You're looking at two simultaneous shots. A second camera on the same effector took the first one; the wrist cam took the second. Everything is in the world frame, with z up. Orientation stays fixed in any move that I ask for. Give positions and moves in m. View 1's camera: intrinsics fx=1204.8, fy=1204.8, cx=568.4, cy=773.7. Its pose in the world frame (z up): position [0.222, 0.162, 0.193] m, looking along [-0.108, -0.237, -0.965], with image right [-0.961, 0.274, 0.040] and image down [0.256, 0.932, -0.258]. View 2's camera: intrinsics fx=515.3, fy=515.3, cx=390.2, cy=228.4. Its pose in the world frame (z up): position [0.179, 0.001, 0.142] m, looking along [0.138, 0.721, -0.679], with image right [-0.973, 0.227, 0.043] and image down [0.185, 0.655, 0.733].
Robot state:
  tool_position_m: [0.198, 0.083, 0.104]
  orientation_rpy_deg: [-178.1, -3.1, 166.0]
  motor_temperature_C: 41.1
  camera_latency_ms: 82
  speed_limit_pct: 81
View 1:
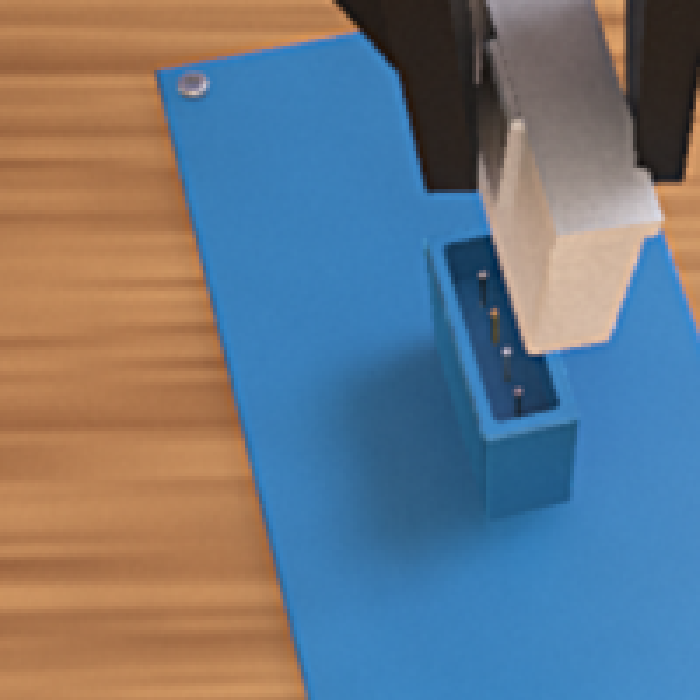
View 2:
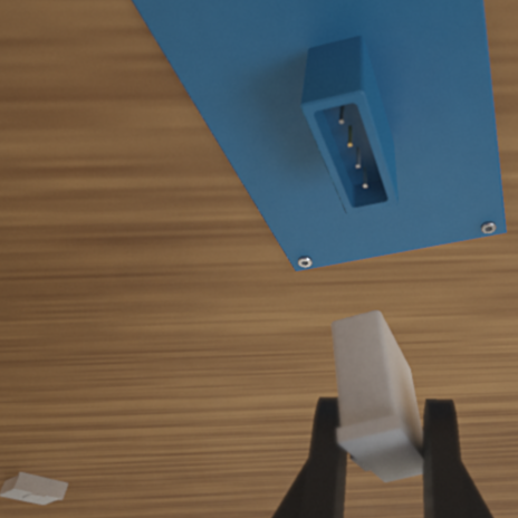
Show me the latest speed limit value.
81%

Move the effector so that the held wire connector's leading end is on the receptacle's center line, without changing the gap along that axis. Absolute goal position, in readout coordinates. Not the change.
[0.198, 0.068, 0.104]

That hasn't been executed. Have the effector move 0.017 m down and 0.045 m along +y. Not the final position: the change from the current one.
[0.000, 0.045, -0.017]
